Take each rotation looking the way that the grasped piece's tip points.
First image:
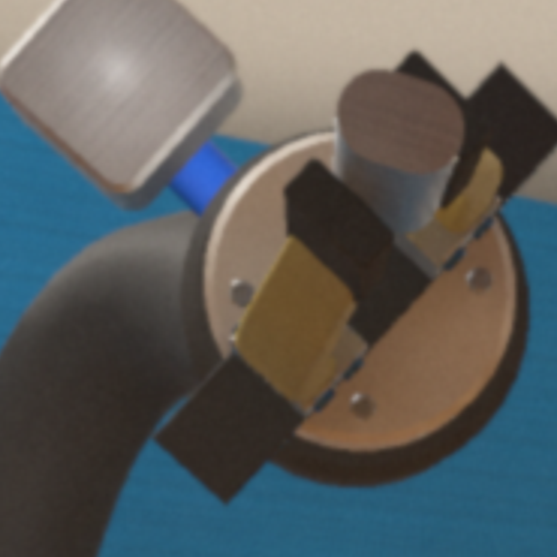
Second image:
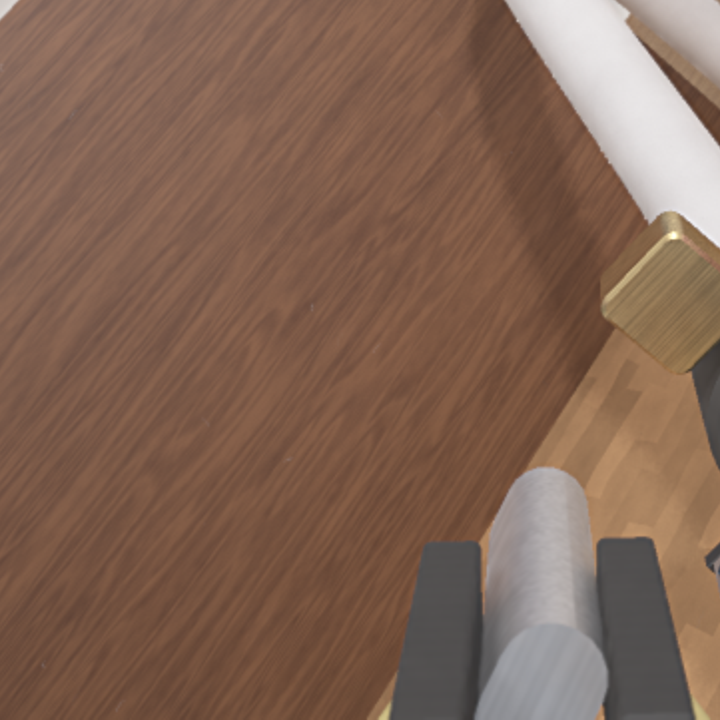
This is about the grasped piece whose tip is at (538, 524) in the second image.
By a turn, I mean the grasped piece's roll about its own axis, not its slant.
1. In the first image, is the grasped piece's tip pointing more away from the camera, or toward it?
toward
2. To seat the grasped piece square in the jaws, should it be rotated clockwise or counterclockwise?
counterclockwise
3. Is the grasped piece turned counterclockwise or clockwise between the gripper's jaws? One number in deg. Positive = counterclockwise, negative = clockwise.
-27
